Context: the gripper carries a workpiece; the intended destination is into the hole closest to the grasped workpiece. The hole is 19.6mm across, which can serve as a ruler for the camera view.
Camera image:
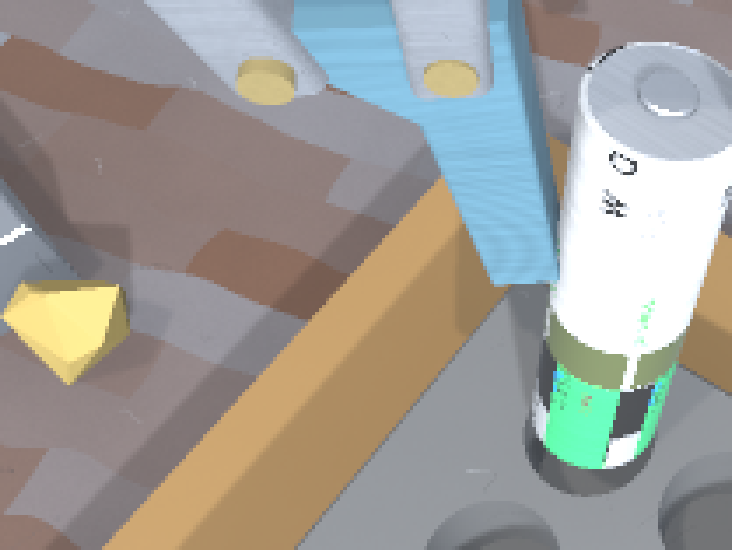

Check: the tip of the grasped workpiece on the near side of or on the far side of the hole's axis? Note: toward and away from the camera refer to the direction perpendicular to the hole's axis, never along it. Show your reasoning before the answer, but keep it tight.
Bottom at [595, 414], hole at [590, 432]
Gap along the axis ≈ 2.1 mm
Pushed straight in, it lands at [596, 419]
Its miss has a component of 11.6 px to the far side
Scale that way ≈ 6.32 px/mm
Offset = 11.6 / 6.32 = 1.8 mm
Final answer: far side
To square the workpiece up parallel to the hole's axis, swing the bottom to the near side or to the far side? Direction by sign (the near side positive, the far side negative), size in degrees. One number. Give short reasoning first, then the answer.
Bottom at [595, 414]
50 mm back along its center line: [646, 194]
If it were straight, that would be at [562, 246]
The difference has a component of 41.8 px to the far side
At about 7.75 px/mm, that's 41.8 / 7.75 = 5.4 mm
Its top leans asin(5.4 / 50) = 6° that way, so its bottom points to the near side
Final answer: -6
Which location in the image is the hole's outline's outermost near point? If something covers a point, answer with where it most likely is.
[603, 494]
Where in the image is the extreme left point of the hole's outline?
[524, 447]
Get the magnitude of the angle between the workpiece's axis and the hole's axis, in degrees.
14
